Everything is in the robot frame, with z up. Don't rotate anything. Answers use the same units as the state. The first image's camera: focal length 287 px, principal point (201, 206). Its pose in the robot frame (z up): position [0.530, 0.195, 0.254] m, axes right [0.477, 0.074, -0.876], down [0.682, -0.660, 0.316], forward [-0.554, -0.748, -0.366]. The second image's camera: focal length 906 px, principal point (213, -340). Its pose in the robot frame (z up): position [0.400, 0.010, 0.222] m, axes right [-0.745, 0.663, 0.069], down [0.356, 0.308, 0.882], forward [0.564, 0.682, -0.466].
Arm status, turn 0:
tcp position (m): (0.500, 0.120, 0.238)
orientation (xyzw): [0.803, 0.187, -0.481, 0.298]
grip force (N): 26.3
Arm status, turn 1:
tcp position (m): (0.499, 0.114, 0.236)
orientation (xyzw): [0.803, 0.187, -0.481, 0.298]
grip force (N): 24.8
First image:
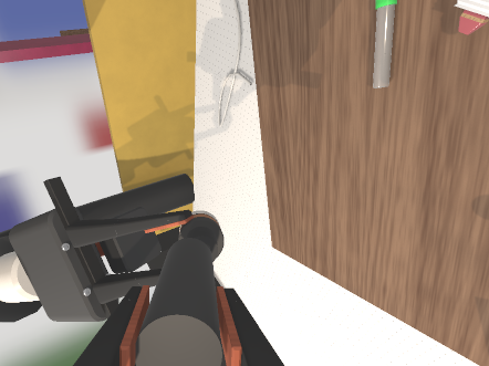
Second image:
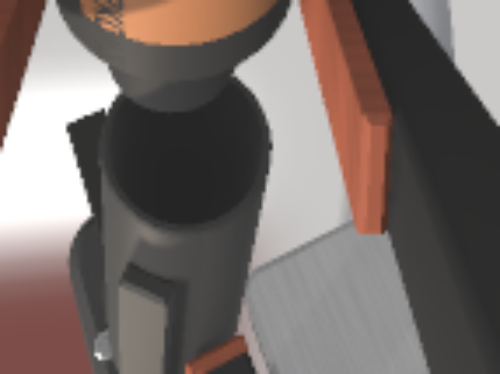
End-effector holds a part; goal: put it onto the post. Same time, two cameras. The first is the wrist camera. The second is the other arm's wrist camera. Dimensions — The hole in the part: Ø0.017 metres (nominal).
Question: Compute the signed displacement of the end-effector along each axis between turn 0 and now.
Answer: (-0.001, -0.006, -0.002)
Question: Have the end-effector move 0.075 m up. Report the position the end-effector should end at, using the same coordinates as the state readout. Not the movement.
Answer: (0.499, 0.114, 0.311)
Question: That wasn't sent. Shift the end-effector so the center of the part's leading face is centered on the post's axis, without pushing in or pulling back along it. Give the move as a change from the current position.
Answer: (0.002, 0.000, -0.005)
